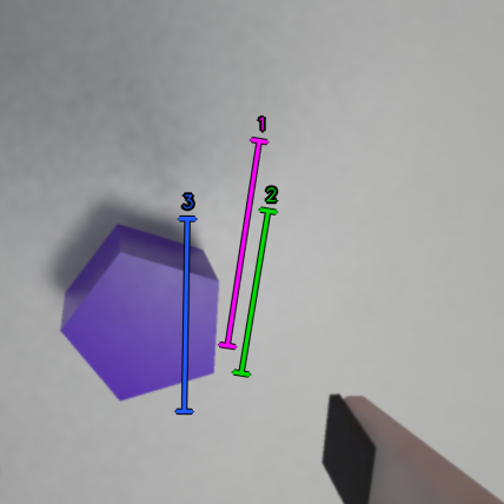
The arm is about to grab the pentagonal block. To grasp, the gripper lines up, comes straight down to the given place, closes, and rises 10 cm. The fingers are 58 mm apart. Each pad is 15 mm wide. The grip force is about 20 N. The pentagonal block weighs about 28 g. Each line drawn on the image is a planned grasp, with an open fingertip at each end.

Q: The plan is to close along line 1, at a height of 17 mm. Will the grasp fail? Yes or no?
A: Yes
